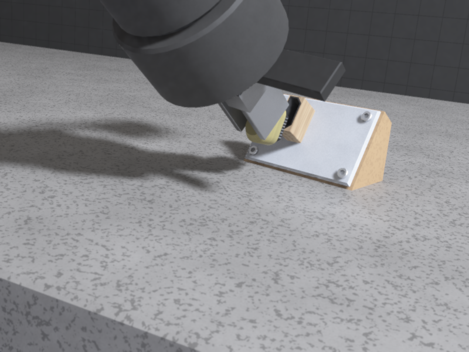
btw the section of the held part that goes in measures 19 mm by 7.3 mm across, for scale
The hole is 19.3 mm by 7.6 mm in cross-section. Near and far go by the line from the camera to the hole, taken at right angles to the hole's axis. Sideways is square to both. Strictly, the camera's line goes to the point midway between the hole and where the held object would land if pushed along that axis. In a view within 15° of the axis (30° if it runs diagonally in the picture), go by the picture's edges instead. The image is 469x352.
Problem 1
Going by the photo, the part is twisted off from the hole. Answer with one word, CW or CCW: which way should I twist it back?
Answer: CCW
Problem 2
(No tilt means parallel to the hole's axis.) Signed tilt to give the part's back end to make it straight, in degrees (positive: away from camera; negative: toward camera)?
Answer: +19°
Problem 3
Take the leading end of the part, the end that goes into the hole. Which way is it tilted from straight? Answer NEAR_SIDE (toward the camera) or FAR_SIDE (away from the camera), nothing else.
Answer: FAR_SIDE
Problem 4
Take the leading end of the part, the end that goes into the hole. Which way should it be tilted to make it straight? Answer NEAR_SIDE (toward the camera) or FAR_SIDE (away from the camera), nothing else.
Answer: NEAR_SIDE
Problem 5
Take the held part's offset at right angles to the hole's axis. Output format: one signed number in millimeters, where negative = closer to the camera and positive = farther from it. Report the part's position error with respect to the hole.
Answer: -5.4
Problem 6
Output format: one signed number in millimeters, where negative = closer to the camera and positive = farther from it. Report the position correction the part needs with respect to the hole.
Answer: 5.4
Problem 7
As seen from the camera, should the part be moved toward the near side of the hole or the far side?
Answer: far
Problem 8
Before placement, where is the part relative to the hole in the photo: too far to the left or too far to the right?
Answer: It's too far to the left.
